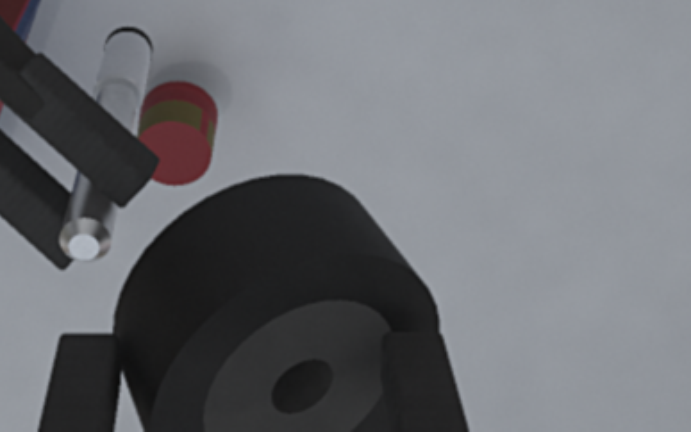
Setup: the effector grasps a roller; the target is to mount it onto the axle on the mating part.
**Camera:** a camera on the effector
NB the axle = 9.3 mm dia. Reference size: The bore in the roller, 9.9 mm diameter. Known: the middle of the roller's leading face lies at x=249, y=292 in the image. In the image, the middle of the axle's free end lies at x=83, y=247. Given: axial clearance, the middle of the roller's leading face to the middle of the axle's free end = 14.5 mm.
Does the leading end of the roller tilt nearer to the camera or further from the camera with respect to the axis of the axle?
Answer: Nearer

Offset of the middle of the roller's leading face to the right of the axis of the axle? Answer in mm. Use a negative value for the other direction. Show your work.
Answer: Leading end at x=249, y=292, axle at x=83, y=247
Gap along the axis ≈ 14.5 mm
Pushed straight on, it lands at x=248, y=236
Its miss has a component of 162.1 px to the right
Scale that way ≈ 5.67 px/mm
Offset = 162.1 / 5.67 = 28.6 mm
Answer: 28.6

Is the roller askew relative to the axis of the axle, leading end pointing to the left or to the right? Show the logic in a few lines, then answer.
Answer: Leading end at x=249, y=292
10 mm back along its center line: x=275, y=338
If it were straight, that would be at x=250, y=337
The difference has a component of 25.3 px to the right
At about 6.57 px/mm, that's 25.3 / 6.57 = 3.9 mm
Its rear end leans asin(3.9 / 10) = 23° that way, so its leading end points to the left
Answer: Left

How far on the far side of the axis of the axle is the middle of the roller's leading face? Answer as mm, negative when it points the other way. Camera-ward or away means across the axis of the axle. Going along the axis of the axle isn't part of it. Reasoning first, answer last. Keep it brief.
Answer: Leading end at x=249, y=292, axle at x=83, y=247
Gap along the axis ≈ 14.5 mm
Pushed straight on, it lands at x=248, y=236
Its miss has a component of 28.1 px nearer to the camera
Scale that way ≈ 4.8 px/mm
Offset = 28.1 / 4.8 = 5.9 mm
Answer: -5.9

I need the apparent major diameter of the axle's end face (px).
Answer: 30 px

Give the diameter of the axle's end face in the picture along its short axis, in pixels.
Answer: 25 px

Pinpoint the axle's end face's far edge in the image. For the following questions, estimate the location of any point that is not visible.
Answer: x=83, y=259

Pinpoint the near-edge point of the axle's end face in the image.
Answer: x=84, y=234

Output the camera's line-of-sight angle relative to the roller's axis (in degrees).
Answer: 49°

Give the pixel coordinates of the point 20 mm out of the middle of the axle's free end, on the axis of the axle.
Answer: x=65, y=328

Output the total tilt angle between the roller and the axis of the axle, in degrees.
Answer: 23°
